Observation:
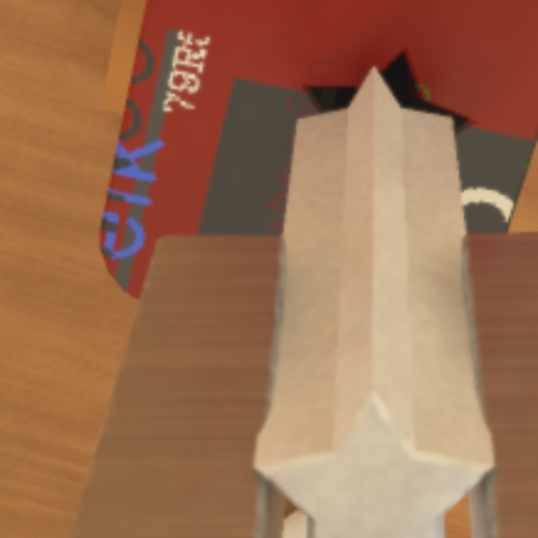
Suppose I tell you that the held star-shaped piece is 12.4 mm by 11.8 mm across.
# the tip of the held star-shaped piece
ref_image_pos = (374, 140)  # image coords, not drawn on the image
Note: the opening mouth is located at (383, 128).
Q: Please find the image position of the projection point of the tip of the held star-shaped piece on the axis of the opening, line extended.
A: (383, 146)
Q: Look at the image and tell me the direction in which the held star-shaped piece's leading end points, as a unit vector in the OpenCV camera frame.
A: [0.02, -0.27, 0.96]
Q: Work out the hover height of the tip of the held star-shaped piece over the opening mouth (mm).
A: 2.9 mm
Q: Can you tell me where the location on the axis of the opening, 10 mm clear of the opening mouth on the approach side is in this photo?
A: (384, 194)
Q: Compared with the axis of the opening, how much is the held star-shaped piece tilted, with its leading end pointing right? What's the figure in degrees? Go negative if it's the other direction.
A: +0.2
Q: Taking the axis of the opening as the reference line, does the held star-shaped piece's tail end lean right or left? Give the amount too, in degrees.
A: Left, 0.2°
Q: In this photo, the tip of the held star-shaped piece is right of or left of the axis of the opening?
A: Left
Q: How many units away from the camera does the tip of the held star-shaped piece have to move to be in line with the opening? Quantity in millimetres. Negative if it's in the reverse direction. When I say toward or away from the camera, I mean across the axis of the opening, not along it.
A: +0.6
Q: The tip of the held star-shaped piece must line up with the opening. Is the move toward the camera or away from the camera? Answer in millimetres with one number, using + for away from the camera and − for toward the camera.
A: +0.6
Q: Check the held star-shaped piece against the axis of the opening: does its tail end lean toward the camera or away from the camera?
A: Toward
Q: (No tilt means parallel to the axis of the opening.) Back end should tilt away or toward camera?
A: away
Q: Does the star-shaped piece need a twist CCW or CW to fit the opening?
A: It needs a 14.3° twist CW.
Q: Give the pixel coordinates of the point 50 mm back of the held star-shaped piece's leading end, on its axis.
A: (374, 497)
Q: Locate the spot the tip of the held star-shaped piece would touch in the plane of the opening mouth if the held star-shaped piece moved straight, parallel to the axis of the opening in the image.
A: (374, 122)
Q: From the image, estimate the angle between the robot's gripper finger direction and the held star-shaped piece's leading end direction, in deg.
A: 9.2°
